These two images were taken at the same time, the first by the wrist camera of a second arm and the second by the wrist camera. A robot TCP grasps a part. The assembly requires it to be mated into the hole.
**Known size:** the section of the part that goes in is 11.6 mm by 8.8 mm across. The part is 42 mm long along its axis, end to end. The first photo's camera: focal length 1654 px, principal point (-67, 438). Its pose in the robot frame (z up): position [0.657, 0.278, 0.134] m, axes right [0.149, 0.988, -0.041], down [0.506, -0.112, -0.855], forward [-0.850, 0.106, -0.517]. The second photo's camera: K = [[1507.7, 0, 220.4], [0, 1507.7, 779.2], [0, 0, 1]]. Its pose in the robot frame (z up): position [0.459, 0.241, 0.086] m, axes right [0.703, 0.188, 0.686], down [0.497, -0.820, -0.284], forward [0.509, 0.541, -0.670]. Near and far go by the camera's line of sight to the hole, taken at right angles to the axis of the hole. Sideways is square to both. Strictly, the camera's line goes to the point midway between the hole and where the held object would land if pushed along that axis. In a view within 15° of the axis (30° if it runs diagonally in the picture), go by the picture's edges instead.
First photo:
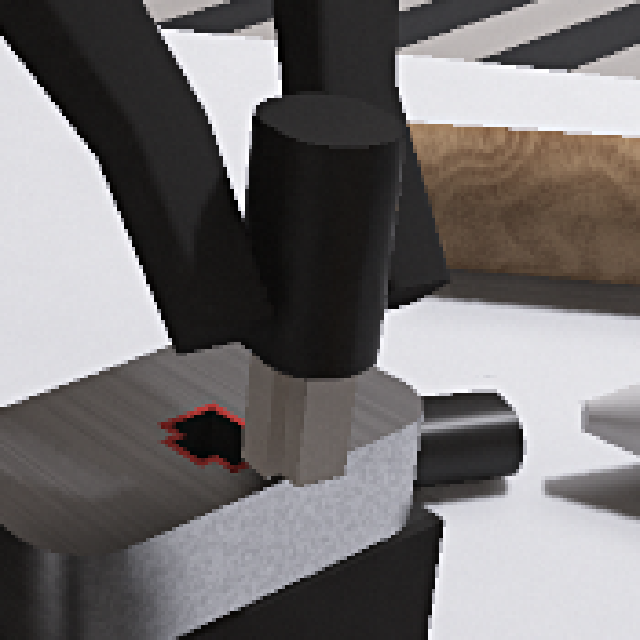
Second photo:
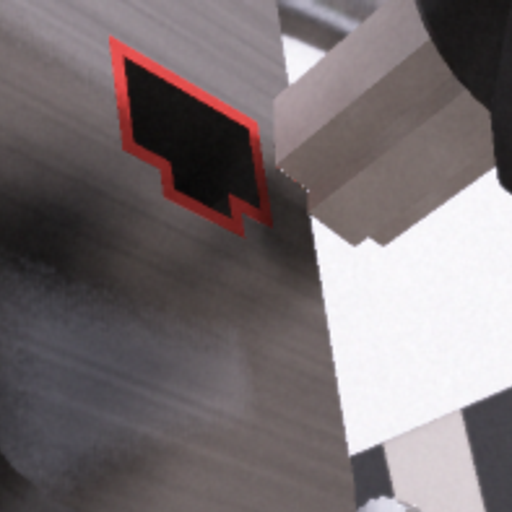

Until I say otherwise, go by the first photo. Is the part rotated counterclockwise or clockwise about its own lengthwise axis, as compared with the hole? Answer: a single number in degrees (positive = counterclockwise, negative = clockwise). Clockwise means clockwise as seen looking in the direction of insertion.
-11

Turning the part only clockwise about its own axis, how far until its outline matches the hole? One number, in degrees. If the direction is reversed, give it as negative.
-11
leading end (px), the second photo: (327, 176)
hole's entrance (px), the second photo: (193, 135)
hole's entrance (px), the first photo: (223, 436)
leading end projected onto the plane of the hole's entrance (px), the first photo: (291, 476)

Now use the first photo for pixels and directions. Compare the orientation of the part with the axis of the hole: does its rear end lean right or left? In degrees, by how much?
1° right
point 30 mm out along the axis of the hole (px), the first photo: (235, 213)
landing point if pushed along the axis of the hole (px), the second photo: (305, 193)
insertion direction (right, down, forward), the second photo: [-0.69, 0.28, 0.67]
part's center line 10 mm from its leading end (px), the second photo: (431, 95)
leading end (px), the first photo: (292, 459)

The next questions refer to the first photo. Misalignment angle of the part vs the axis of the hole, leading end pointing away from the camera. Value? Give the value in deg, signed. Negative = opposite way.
-1

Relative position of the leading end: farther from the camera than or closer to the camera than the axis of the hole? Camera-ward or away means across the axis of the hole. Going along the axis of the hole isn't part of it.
closer

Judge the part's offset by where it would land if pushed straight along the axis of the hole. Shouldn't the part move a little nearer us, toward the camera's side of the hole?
No

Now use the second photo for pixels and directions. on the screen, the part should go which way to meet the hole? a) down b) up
b

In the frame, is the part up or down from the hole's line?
It's down from the line in the frame.
